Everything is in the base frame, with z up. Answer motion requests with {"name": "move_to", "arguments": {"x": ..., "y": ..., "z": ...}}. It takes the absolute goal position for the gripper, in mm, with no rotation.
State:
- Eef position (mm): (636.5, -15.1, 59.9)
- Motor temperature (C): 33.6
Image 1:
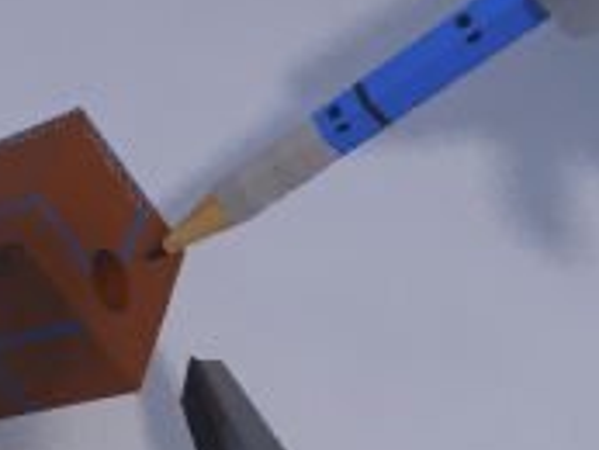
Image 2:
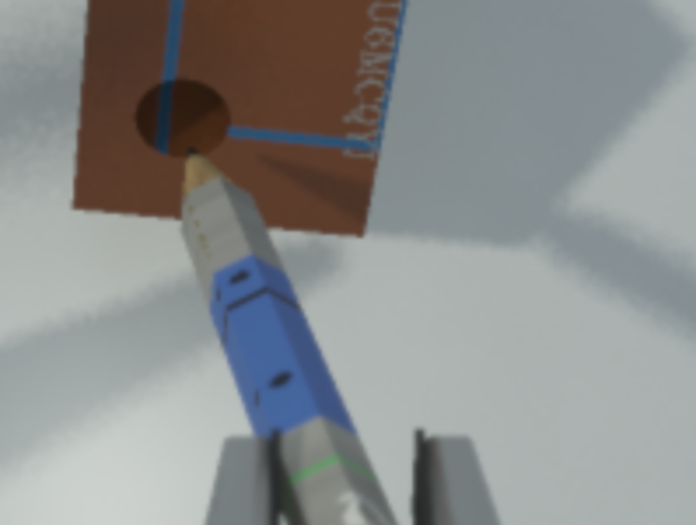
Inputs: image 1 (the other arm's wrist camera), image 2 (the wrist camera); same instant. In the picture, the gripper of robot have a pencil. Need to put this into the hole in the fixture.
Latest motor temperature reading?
33.6 C

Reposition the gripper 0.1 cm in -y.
{"name": "move_to", "arguments": {"x": 636.5, "y": -16.1, "z": 59.9}}
